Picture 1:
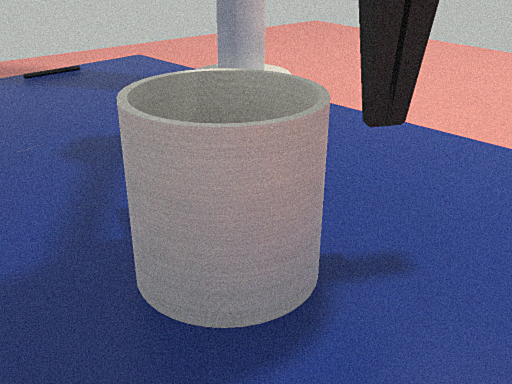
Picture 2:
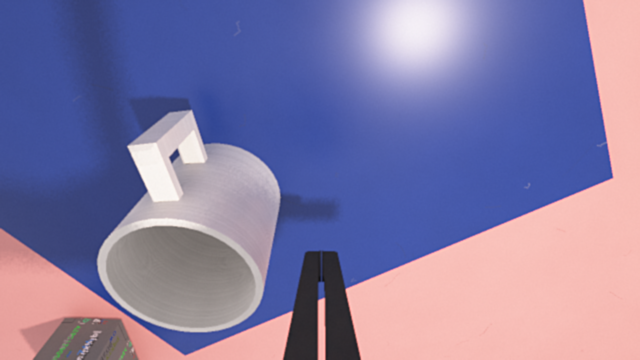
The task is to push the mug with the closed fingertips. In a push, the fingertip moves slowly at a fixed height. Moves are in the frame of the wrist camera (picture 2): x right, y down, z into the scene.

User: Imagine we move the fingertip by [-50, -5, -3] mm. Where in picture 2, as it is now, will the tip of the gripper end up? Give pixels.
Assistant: [223, 244]

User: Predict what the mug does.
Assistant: It slides along with almost no turn.
